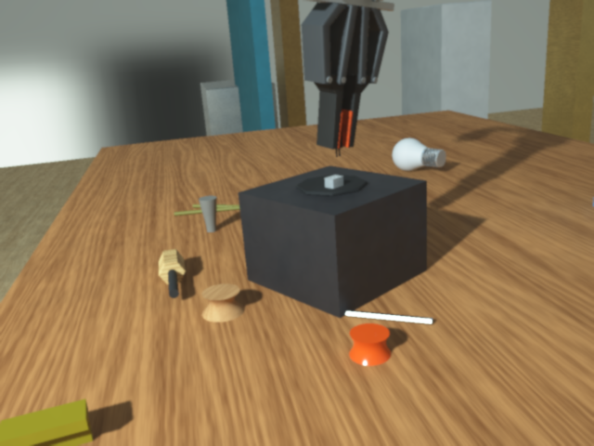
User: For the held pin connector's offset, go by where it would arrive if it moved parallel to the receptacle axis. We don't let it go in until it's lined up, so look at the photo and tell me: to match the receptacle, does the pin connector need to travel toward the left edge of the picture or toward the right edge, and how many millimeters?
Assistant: Toward the left edge, 4.5 mm

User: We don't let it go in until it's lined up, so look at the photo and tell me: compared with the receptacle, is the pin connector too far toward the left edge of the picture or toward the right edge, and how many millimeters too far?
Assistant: Toward the right edge, 4.5 mm
